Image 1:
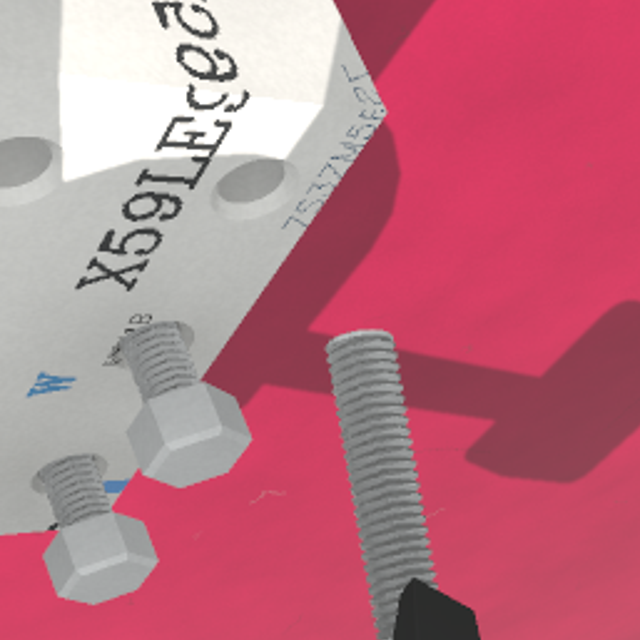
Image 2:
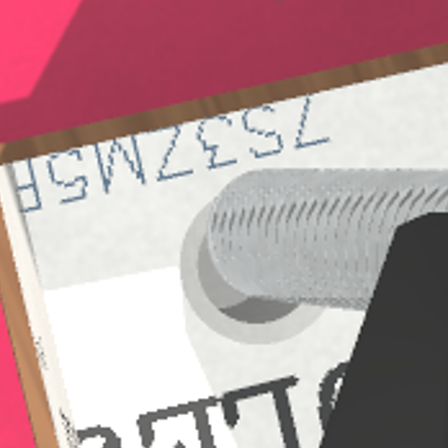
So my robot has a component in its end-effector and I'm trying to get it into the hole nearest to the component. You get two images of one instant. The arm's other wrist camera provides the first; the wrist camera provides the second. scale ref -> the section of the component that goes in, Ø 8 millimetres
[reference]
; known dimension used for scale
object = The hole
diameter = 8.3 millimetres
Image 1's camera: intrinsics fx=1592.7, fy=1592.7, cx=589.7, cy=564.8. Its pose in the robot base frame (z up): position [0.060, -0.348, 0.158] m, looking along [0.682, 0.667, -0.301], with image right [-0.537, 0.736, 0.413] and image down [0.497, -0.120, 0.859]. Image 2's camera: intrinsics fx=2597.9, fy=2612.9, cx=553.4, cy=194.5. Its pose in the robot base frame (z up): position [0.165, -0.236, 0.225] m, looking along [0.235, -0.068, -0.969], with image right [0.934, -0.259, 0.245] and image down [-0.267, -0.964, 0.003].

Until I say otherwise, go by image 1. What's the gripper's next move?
Tilt the component's back end 13.6 degrees right and 8.9 degrees toward the camera, pivoting on its tip. Move the component 3.8 mm left. Then push it straight in.
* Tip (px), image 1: (359, 341)
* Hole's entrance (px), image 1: (255, 189)
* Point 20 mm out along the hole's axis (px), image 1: (317, 328)
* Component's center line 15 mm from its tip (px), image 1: (381, 467)
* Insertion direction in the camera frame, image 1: [-0.41, -0.86, 0.30]
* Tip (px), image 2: (264, 233)
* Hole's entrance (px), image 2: (259, 264)
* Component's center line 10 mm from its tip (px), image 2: (337, 238)
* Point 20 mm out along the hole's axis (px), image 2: (303, 273)
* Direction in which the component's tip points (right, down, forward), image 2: [-0.51, -0.02, 0.86]
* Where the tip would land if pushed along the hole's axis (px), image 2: (217, 227)
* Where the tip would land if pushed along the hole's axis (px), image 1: (286, 179)
